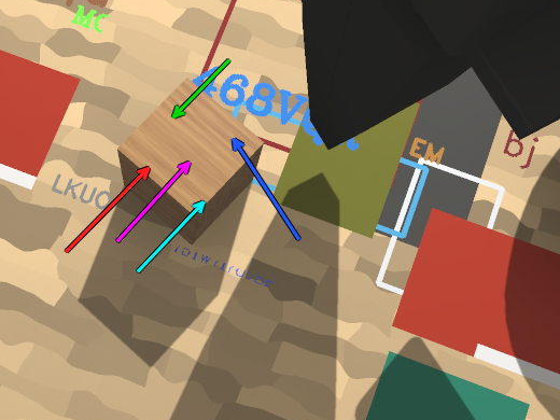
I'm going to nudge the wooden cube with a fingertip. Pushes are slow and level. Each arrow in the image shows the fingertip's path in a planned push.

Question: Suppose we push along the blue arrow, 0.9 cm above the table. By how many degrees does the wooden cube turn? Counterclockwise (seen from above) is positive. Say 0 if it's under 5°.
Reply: 52
